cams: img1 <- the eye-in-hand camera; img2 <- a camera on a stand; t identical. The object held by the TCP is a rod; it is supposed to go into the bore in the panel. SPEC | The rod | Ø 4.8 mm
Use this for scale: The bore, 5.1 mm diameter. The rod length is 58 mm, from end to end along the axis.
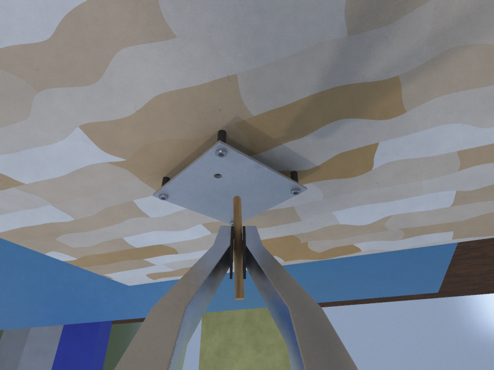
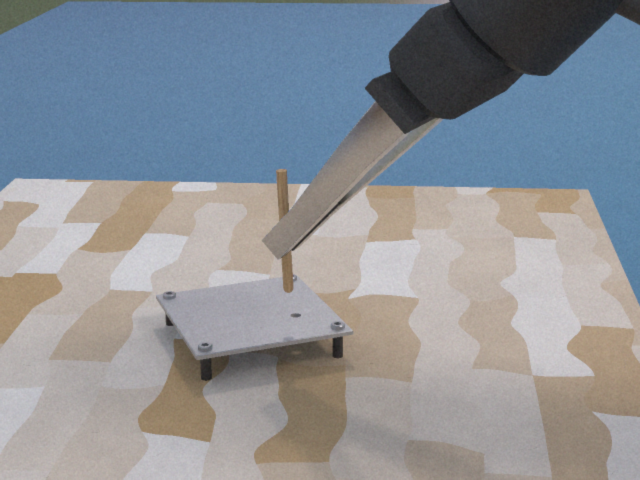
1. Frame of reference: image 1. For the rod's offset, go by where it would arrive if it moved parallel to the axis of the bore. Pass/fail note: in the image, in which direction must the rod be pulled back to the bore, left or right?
Left

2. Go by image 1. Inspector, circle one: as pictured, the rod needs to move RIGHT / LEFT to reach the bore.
Left

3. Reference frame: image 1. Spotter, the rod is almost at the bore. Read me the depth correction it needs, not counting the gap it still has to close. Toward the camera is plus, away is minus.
-4.0 mm

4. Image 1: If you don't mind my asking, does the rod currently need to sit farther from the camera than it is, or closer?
farther

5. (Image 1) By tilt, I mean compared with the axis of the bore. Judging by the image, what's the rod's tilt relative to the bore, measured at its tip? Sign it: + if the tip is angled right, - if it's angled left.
-2°
